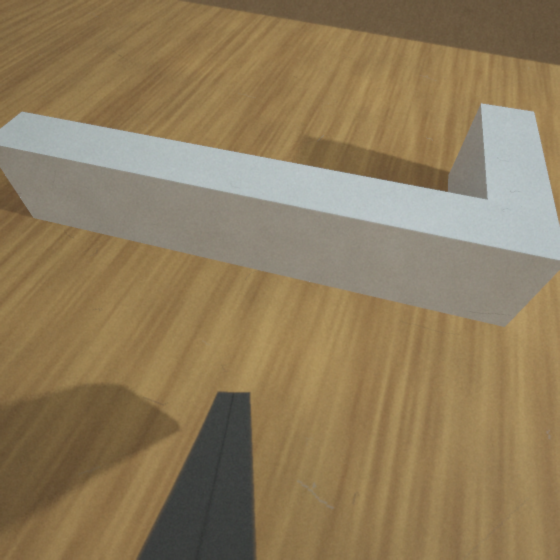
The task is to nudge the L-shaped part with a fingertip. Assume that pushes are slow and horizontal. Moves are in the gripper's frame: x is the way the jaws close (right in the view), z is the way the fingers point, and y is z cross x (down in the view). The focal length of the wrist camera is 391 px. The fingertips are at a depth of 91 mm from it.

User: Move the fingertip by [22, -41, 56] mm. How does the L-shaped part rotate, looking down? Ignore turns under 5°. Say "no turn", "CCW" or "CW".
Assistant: no turn
